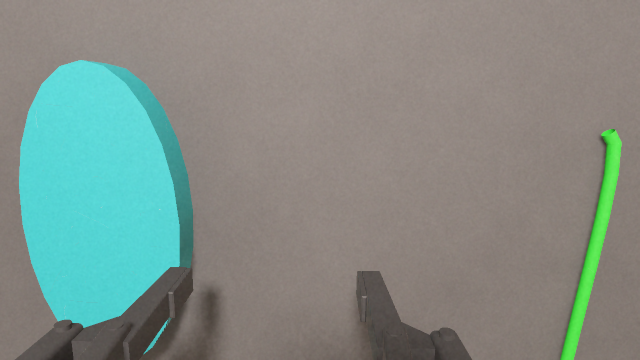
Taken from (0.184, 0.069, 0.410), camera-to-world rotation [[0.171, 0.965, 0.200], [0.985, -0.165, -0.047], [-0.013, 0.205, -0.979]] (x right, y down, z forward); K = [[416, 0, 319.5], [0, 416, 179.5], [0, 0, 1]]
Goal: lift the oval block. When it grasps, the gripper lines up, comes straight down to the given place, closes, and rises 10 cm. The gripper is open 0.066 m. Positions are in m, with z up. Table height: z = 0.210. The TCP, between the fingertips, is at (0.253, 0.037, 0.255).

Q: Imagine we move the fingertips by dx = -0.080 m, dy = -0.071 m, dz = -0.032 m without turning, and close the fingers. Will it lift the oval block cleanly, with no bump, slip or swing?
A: Yes.

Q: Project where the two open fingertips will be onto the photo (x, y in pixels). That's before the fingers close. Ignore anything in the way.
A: (21, 107) and (167, 110)

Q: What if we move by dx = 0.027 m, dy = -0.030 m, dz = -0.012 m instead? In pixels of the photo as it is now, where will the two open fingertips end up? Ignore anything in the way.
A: (150, 331) and (297, 334)

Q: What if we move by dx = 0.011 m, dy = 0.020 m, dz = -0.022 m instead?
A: (255, 272) and (398, 275)
